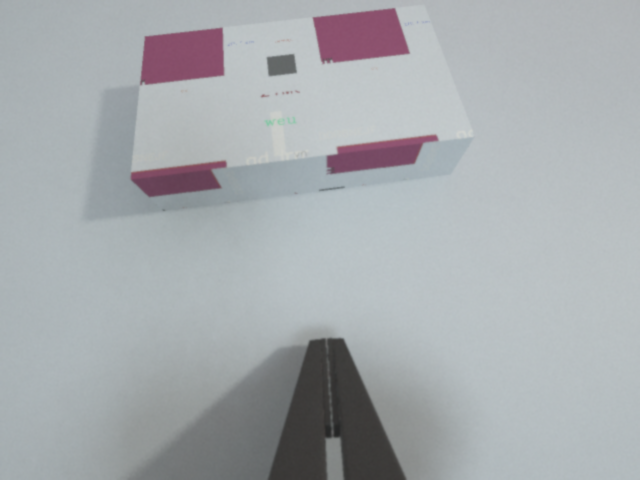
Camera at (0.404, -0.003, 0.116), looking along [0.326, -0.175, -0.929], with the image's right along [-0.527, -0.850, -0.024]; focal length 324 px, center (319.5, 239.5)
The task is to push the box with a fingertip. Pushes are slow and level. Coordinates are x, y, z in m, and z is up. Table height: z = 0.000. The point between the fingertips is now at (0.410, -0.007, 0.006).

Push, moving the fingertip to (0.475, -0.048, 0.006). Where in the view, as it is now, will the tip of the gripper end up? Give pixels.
(328, 148)

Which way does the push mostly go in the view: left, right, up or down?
up

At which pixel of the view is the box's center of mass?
(297, 105)

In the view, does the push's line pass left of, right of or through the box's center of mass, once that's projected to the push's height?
Right of it

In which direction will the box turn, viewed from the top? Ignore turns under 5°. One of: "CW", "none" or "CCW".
CCW
